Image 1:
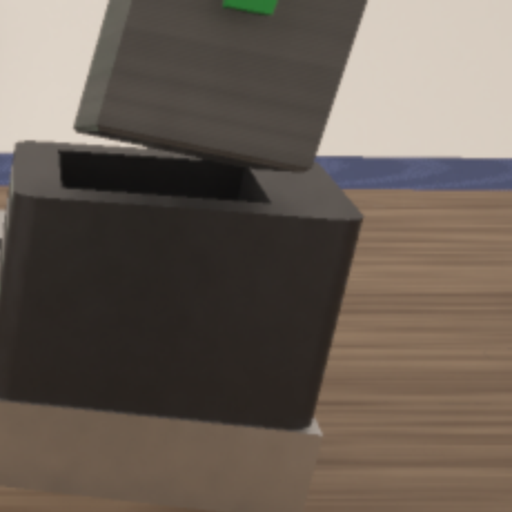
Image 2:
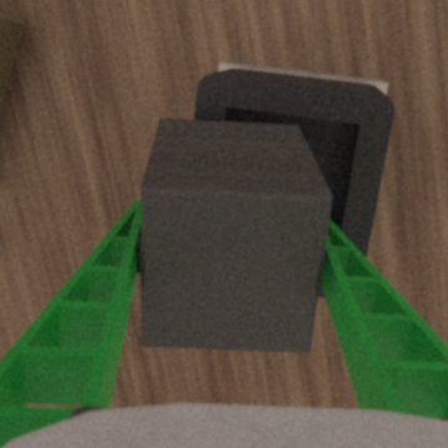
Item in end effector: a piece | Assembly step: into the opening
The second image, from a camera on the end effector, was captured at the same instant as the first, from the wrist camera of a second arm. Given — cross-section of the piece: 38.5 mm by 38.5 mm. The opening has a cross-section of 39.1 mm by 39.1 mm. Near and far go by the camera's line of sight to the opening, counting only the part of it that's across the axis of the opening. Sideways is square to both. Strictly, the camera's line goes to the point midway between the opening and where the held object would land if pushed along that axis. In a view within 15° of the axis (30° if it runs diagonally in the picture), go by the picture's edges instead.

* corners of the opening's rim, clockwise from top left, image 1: [58, 149], [245, 162], [272, 203], [61, 188]
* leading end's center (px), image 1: [182, 151]
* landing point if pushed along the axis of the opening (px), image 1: [174, 192]
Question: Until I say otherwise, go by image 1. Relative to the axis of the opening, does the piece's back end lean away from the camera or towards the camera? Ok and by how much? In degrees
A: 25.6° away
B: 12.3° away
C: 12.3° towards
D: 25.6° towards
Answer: B
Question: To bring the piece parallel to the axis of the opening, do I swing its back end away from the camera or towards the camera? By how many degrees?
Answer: 12.3° towards
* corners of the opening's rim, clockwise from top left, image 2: [225, 107], [360, 124], [337, 252], [212, 232]
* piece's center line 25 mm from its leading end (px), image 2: [227, 220]
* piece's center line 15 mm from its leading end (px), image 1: [206, 71]
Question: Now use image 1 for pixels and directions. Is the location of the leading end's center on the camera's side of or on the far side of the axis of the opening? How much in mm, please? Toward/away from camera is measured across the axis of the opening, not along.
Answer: 15.8 mm to the camera's side
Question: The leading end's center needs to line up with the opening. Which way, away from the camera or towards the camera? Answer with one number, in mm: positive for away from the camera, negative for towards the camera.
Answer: 15.8
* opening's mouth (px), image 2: [282, 180]
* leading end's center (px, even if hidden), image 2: [224, 185]
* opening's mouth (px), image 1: [157, 174]
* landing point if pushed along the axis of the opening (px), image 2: [229, 179]
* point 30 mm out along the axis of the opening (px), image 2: [274, 205]
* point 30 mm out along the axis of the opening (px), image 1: [185, 21]
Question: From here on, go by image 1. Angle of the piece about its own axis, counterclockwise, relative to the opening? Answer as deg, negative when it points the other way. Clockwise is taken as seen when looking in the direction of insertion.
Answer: 2.4
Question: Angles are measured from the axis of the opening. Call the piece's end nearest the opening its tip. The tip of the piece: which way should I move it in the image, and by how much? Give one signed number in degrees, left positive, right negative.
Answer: -6.3°
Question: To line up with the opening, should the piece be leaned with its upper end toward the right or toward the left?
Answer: Its upper end should be leaned toward the left.
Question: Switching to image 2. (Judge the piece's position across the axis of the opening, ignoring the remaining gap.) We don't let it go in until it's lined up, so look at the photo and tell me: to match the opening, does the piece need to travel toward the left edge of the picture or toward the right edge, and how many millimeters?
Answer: Toward the right edge, 16.2 mm
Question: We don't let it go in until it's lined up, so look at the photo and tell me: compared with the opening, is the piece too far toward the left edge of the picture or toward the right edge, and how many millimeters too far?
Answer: Toward the left edge, 16.2 mm
